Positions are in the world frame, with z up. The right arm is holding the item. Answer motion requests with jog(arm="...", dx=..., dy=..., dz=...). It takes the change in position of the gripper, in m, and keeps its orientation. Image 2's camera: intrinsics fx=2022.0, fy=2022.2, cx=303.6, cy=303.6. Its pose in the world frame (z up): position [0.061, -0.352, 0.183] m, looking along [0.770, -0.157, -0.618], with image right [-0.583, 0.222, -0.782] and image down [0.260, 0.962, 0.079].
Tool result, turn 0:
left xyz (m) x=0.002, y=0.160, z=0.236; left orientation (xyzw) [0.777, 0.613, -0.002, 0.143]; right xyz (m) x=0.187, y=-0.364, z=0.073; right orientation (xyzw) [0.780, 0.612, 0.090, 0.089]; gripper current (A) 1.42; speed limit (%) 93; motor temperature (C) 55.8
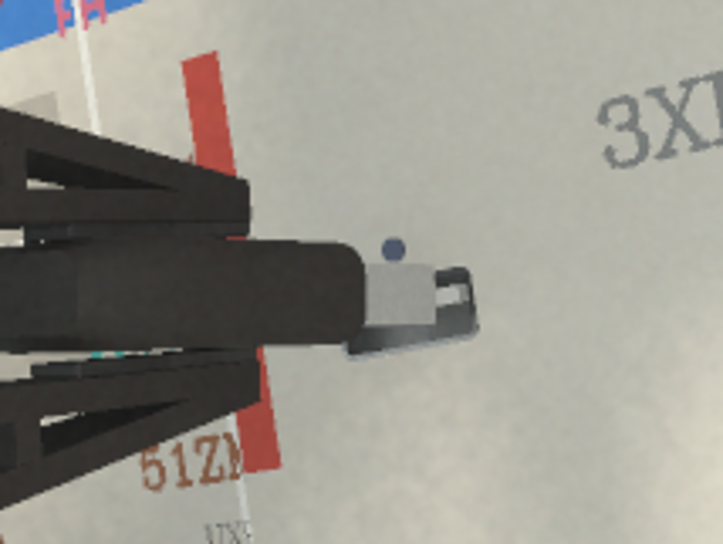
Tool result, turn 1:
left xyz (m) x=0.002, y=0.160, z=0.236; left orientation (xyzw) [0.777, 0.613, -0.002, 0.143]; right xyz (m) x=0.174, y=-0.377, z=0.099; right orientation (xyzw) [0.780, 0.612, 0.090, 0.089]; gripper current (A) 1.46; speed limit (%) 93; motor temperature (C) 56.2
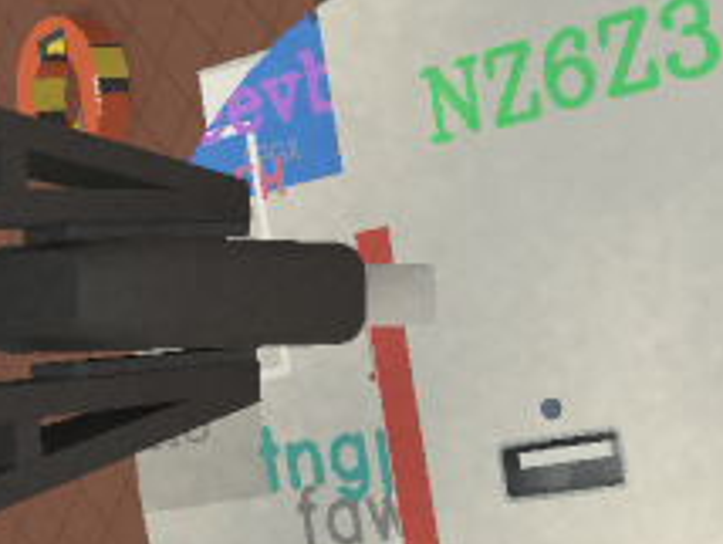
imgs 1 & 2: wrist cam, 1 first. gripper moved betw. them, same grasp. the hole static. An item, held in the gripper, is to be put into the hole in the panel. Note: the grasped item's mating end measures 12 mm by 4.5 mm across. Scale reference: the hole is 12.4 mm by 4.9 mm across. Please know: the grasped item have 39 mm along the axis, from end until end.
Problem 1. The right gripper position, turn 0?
x=0.187, y=-0.364, z=0.073
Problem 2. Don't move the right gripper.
jog(arm="right", dx=0.000, dy=0.000, dz=0.000)
